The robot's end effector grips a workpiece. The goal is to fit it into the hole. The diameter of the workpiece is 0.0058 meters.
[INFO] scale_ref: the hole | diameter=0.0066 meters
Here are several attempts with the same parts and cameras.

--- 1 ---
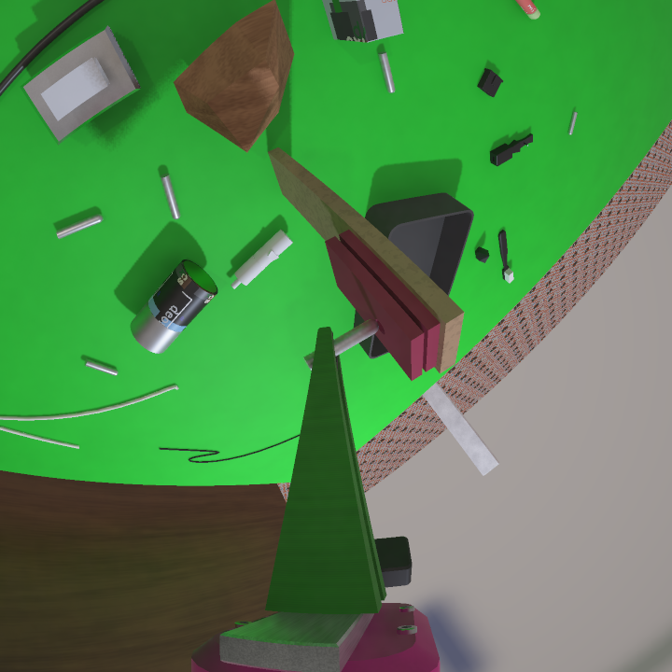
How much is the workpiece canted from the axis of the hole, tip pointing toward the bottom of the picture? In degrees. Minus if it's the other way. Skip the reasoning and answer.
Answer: -1

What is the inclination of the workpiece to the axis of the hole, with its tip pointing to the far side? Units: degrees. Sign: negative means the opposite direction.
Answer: 2

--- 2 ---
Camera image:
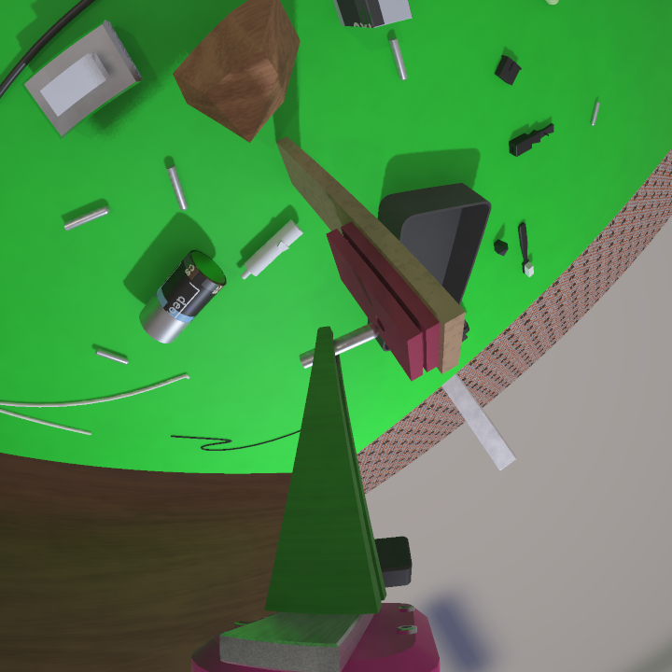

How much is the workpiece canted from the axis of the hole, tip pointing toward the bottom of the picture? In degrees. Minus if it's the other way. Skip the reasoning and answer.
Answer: 4

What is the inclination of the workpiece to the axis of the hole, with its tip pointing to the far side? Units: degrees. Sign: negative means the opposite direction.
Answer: -14

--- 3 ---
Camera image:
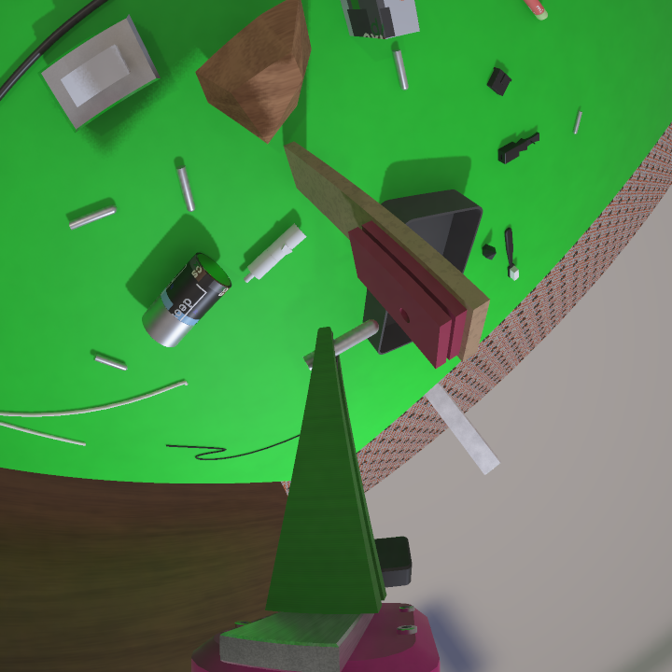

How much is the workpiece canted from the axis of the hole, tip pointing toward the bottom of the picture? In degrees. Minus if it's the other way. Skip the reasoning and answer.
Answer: 0

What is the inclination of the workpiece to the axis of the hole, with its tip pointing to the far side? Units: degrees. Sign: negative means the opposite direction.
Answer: 0

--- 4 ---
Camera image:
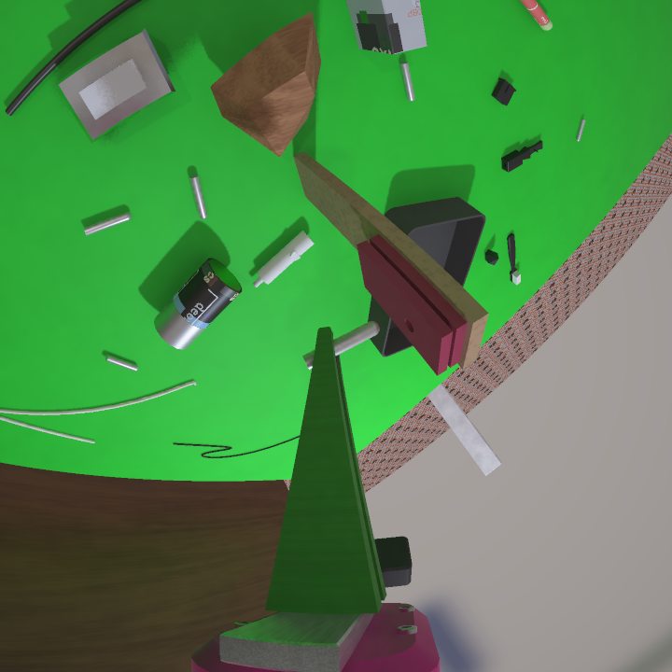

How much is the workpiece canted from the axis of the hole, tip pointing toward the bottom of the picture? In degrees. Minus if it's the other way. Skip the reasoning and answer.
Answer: 1

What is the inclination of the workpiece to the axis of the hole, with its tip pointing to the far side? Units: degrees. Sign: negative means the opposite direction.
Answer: 1

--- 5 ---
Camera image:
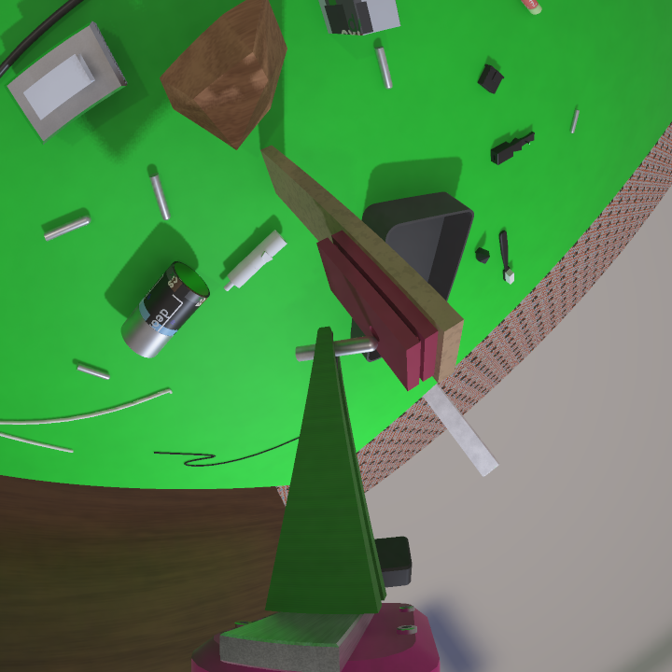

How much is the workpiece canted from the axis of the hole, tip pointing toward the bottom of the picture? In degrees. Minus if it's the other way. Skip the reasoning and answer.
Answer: 21

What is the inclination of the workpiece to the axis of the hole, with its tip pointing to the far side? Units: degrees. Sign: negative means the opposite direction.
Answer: -24

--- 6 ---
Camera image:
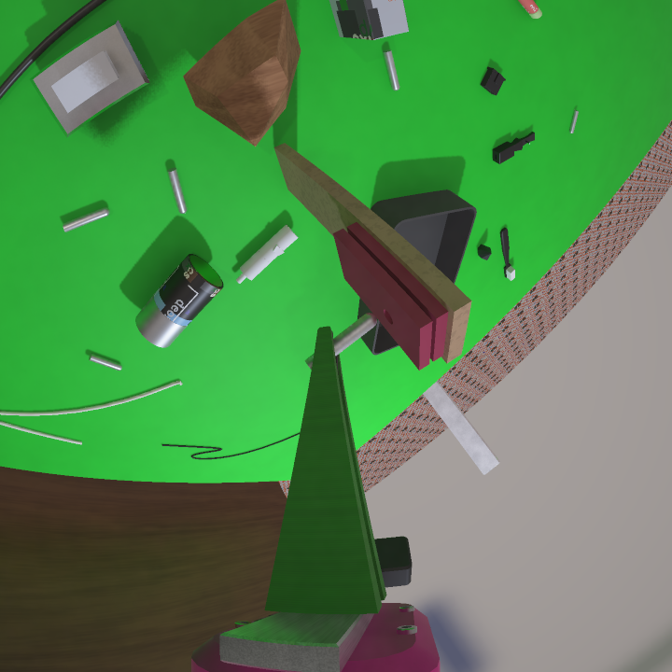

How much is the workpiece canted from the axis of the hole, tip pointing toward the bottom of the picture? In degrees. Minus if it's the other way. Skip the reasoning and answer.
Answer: -8

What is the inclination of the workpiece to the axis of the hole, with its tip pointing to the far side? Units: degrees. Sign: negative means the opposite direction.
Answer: -6

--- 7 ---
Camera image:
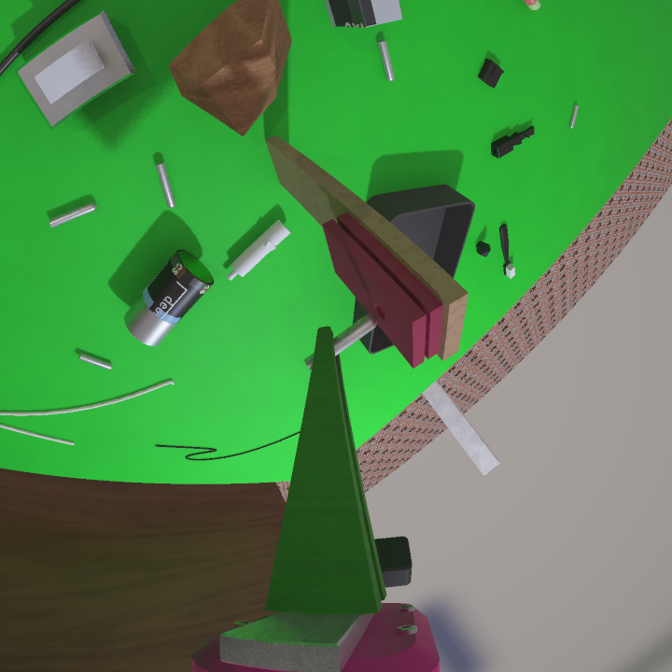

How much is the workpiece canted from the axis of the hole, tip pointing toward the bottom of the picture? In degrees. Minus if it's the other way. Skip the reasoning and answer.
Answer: -6

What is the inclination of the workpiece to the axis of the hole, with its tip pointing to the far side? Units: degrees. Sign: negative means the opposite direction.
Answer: -9

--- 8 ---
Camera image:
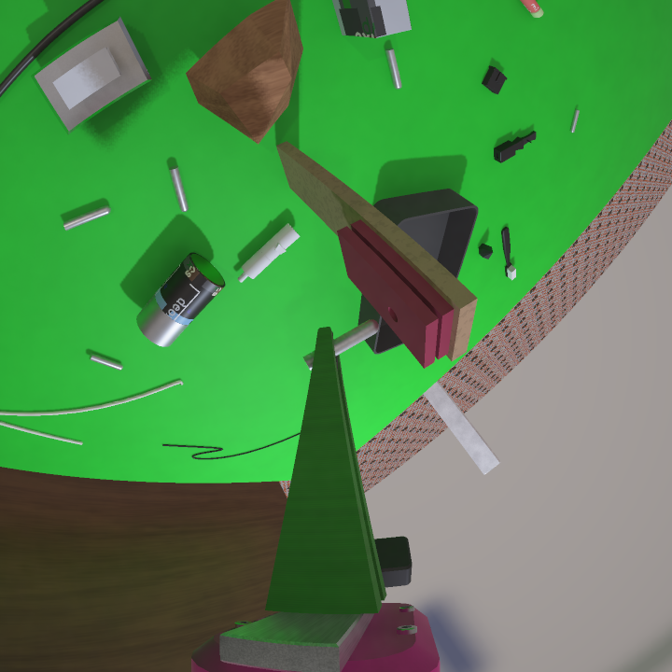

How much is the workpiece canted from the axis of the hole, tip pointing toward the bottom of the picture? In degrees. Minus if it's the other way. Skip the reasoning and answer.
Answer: 0

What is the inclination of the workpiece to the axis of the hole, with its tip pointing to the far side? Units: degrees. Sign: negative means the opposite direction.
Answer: 0
